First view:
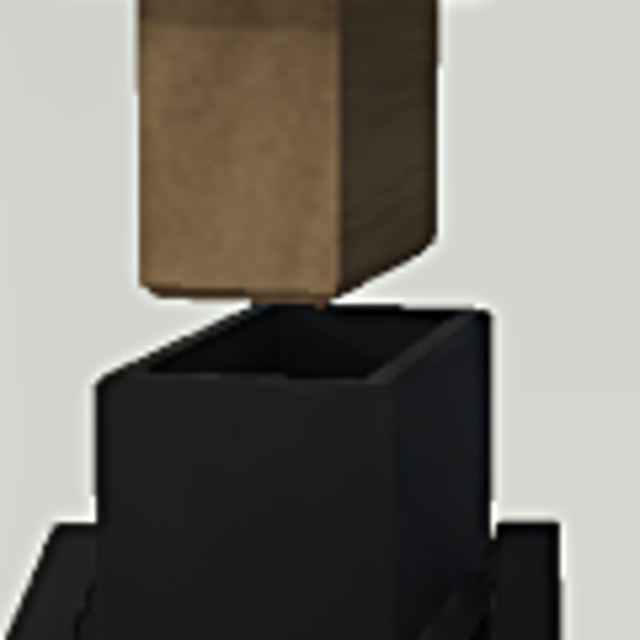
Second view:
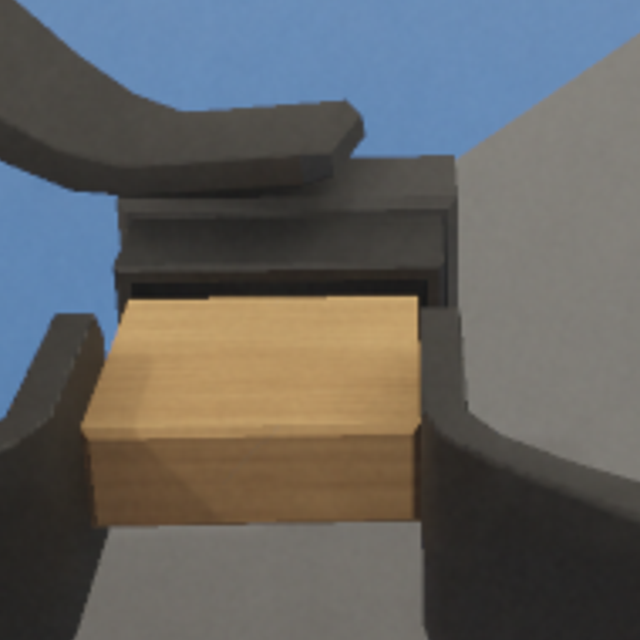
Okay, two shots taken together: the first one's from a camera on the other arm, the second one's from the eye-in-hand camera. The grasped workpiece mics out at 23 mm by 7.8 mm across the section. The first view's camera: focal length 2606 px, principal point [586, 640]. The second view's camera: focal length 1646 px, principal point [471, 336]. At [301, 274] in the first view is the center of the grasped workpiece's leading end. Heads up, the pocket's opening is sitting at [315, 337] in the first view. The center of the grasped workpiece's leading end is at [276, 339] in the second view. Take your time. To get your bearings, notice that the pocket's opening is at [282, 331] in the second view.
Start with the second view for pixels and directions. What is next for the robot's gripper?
It's lined up and straight, so guide it straight in.
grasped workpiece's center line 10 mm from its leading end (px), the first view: [302, 36]
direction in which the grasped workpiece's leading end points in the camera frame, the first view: [-0.03, 0.97, 0.24]
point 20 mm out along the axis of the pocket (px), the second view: [263, 445]
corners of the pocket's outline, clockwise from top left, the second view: [130, 283], [427, 279], [428, 378], [139, 382]
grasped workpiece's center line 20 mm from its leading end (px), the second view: [256, 459]
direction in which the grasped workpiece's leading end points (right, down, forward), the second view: [-0.04, -0.42, 0.91]
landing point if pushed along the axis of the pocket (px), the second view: [278, 325]
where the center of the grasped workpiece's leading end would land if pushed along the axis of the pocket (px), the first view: [302, 337]
